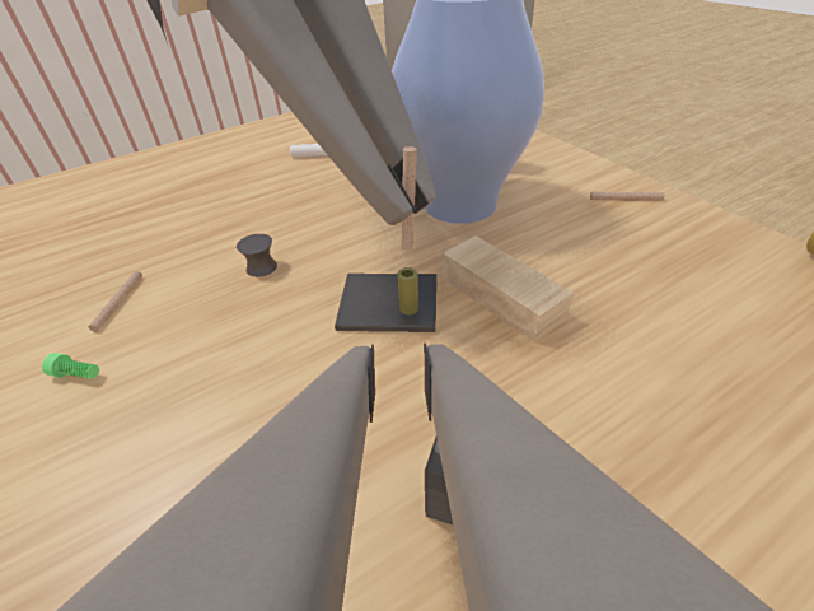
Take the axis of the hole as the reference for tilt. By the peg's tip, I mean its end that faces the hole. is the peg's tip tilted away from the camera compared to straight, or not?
no
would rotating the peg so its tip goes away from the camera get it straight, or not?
yes
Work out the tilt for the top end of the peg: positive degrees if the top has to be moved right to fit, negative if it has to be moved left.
-4°
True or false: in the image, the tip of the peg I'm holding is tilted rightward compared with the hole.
False
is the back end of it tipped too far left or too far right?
right
